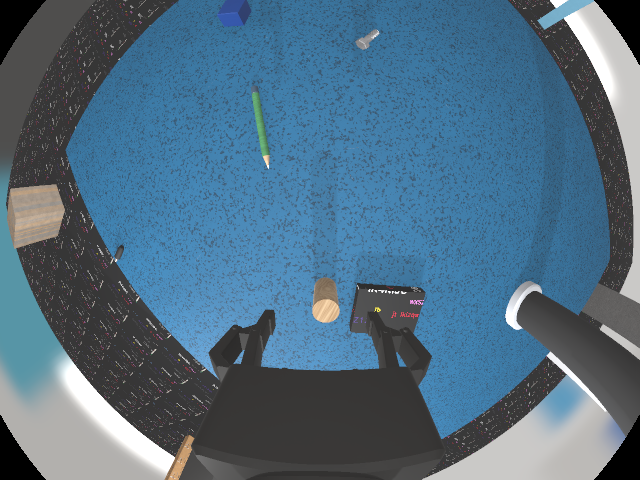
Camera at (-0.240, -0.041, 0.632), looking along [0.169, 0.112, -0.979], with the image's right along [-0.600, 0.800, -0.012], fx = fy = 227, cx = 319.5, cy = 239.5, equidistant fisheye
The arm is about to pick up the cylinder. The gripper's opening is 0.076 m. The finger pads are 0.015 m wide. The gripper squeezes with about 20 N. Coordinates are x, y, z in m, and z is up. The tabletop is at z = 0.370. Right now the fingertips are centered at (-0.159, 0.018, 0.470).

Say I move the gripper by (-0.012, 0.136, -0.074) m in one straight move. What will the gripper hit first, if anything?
Nothing
